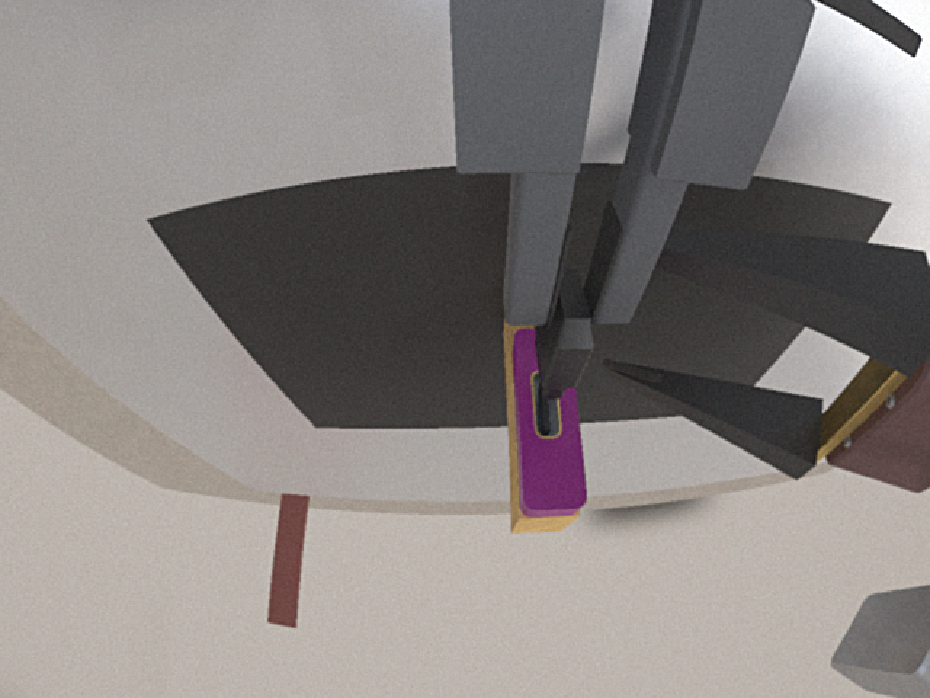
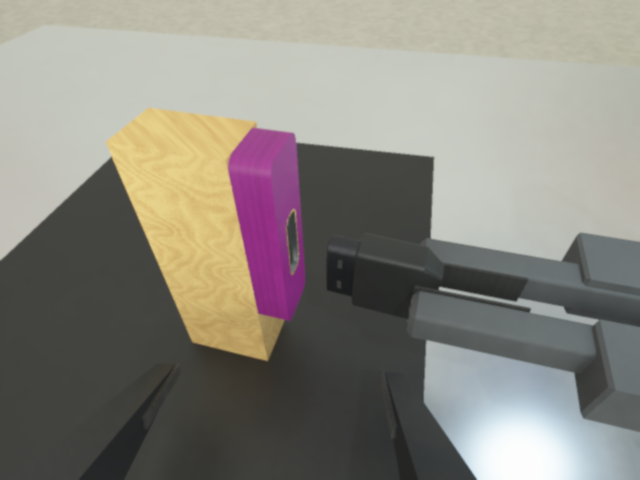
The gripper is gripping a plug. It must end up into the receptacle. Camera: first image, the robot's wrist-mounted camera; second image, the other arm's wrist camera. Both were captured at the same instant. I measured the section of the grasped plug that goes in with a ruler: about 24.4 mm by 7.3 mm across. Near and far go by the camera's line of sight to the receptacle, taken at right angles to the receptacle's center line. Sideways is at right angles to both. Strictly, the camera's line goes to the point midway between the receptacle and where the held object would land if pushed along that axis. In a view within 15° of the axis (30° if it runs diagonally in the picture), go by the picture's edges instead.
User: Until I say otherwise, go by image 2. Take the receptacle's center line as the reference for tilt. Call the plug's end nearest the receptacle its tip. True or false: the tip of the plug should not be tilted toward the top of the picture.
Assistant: True

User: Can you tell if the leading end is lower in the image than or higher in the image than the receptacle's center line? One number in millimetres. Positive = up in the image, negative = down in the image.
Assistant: -4.5

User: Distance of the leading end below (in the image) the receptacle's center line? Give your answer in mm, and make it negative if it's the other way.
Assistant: 4.5

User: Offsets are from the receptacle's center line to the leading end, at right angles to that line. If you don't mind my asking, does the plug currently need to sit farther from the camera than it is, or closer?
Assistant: closer

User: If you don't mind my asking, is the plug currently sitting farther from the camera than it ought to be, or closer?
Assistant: farther

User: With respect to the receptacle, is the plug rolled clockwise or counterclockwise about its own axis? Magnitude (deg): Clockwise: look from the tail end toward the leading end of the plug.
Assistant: 1.7° counterclockwise
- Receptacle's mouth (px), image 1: (546, 403)
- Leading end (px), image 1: (548, 367)
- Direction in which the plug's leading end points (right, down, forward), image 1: [-0.01, 0.57, 0.82]
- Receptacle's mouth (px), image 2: (293, 243)
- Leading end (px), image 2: (329, 263)
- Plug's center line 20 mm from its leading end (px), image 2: (386, 277)
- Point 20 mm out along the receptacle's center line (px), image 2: (350, 254)
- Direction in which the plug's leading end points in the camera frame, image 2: [-0.96, -0.22, 0.20]
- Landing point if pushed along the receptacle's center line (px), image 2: (294, 256)
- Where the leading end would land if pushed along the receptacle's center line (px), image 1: (543, 385)

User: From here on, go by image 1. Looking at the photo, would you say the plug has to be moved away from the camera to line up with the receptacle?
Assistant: No

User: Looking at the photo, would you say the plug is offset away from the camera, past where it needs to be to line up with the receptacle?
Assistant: Yes
